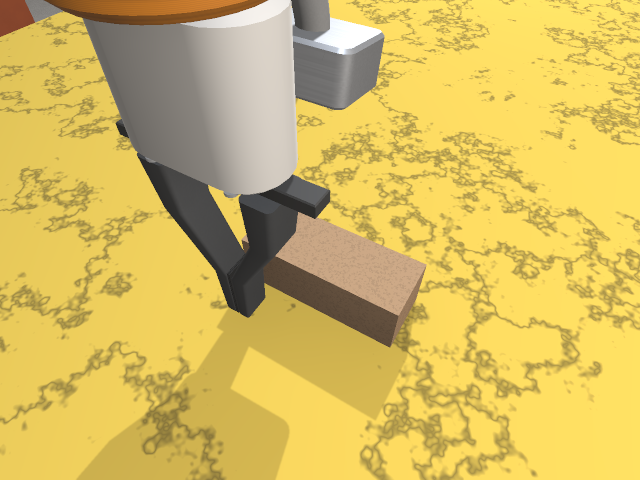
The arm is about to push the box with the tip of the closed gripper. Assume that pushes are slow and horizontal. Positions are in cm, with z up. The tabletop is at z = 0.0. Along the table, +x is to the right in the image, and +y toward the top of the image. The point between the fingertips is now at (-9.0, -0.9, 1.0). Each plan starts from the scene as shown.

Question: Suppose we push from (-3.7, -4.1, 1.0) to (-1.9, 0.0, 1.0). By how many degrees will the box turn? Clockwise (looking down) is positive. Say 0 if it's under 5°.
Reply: -32

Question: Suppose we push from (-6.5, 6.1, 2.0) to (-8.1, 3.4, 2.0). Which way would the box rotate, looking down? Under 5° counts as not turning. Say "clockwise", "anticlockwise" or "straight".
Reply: anticlockwise

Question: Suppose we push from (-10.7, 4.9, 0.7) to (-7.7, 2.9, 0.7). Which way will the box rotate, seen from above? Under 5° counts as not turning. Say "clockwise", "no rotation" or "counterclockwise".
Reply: no rotation

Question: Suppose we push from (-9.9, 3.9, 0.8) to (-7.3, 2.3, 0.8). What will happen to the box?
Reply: It slides along with almost no turn.

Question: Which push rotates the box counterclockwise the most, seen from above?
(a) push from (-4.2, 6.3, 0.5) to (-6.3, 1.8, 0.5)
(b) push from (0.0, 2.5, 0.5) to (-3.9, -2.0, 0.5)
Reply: (a)

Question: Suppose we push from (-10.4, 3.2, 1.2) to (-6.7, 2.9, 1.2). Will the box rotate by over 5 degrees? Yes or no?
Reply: Yes

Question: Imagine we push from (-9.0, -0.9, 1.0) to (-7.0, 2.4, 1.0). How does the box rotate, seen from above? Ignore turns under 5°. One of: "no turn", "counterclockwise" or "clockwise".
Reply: clockwise

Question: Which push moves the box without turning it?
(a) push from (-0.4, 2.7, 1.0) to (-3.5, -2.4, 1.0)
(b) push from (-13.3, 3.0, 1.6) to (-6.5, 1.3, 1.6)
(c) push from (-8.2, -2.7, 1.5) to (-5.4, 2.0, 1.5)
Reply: (b)

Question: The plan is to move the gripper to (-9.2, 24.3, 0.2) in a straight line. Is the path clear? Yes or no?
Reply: No
